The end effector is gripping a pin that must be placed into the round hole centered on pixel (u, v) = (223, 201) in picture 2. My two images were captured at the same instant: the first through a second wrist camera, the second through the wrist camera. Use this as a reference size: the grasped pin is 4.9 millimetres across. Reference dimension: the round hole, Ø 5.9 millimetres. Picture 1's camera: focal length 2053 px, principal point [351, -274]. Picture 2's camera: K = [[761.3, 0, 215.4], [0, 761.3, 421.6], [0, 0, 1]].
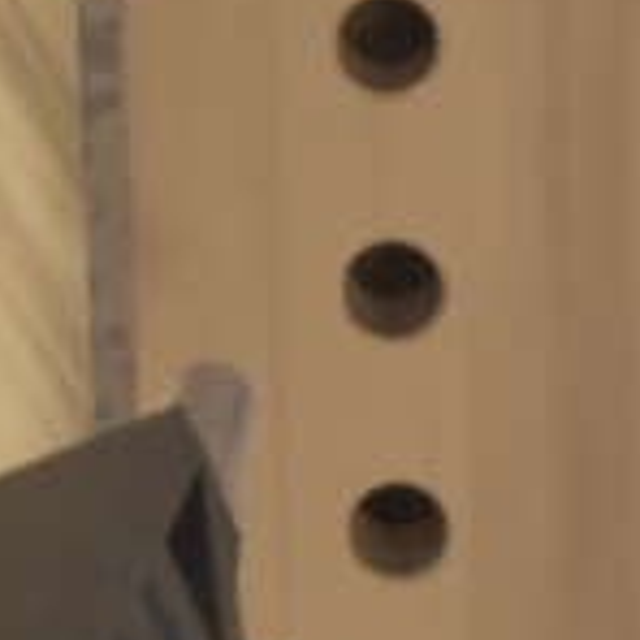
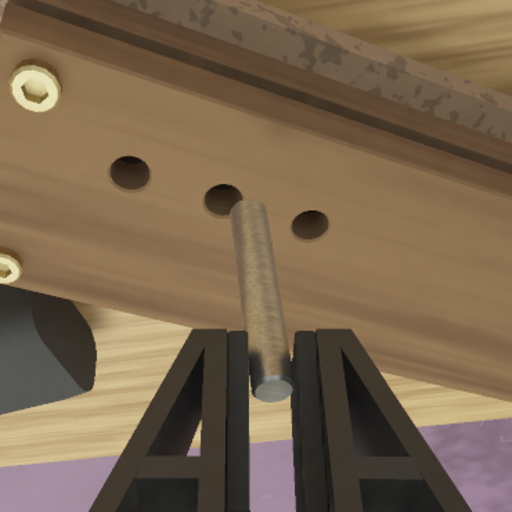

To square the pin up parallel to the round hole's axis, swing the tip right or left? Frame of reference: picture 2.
right

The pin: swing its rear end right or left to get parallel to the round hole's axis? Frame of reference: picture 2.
left

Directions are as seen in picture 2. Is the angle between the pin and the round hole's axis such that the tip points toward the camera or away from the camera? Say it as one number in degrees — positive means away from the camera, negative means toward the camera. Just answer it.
0

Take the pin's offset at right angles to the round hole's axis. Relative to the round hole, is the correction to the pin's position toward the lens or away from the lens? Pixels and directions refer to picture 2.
Away from the lens

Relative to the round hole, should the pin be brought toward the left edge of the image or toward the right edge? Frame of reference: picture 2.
It should be brought toward the left edge.
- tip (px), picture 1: [209, 404]
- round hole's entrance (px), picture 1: [392, 292]
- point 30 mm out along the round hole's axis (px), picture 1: [396, 557]
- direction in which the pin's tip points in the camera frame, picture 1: [0.03, -0.06, 1.00]
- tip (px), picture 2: [248, 211]
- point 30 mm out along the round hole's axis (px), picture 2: [229, 354]
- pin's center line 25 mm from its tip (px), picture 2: [269, 358]
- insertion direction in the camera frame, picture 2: [-0.02, -0.82, 0.57]
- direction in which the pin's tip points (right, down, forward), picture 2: [-0.07, -0.82, 0.57]
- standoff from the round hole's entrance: 13.3 mm
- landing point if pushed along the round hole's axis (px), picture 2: [243, 149]
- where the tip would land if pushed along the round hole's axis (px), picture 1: [228, 304]

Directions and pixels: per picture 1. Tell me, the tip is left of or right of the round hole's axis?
left

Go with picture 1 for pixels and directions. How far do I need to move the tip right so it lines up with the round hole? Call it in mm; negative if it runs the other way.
9.4
